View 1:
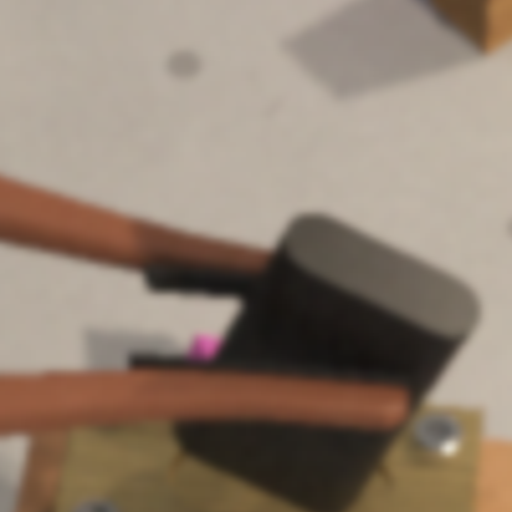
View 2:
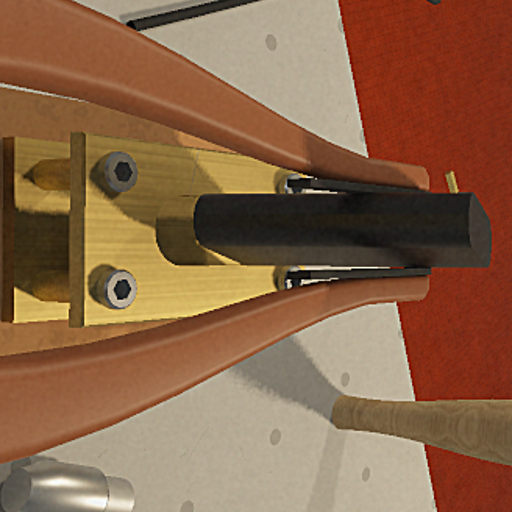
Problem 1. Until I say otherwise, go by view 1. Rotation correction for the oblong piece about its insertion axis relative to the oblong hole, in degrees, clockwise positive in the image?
-11.4

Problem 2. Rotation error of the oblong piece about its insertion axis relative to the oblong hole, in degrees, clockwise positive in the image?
+11.4

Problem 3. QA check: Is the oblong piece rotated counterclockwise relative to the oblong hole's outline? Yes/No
No

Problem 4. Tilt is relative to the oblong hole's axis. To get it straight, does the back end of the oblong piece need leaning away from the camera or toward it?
Away from the camera

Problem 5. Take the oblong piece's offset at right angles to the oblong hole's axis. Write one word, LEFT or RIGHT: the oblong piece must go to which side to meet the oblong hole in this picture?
RIGHT

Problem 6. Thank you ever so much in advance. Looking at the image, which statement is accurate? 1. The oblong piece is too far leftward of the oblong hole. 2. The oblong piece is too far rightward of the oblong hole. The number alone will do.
1

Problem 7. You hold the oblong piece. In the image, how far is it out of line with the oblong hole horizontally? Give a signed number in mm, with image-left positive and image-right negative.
+2.1 mm

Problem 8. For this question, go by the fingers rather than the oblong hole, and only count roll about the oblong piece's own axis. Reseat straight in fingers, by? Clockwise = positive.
-11.3°

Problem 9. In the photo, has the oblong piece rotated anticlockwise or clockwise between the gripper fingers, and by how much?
It has rotated 11.3° clockwise between the fingers.

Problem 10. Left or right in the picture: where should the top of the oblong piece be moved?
Left

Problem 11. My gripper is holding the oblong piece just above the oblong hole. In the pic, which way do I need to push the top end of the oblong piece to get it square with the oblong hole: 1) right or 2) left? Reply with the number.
2
